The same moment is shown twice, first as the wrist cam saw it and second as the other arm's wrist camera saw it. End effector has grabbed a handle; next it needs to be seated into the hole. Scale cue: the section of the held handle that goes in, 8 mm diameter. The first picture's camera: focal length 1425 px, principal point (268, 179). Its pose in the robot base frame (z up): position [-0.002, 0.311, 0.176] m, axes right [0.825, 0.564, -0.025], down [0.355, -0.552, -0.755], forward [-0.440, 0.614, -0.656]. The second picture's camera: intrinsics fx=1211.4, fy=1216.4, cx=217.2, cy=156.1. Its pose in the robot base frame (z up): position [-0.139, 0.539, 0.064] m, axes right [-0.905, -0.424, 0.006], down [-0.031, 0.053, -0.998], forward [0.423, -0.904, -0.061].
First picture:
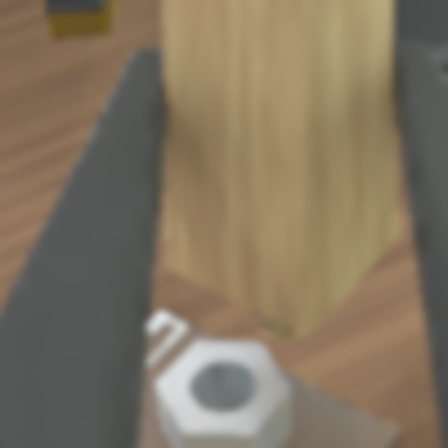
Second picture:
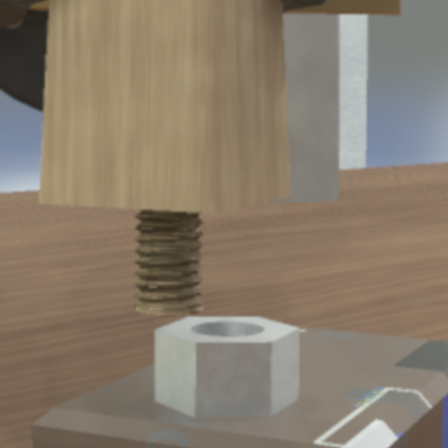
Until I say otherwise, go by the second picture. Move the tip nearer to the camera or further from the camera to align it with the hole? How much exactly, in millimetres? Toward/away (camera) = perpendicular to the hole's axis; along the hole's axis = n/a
Further, 9.4 mm
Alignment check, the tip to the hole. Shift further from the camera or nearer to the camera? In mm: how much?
Further, 9.4 mm
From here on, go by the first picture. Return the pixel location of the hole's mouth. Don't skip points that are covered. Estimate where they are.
(223, 386)
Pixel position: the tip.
(285, 317)
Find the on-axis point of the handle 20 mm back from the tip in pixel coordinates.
(282, 204)
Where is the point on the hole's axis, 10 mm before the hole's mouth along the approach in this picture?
(219, 333)
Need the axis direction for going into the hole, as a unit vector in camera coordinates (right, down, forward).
[0.03, 0.75, 0.66]
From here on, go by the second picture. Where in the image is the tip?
(168, 310)
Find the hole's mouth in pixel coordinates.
(227, 328)
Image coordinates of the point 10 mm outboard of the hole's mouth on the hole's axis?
(228, 246)
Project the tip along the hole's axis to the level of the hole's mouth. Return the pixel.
(168, 345)
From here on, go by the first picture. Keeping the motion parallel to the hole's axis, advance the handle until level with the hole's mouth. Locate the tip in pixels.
(286, 338)
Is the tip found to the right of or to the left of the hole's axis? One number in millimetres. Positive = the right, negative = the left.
8.5
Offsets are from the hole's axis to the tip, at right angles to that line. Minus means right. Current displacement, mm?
-8.5 mm
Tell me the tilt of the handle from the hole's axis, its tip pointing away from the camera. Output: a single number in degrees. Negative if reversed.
0
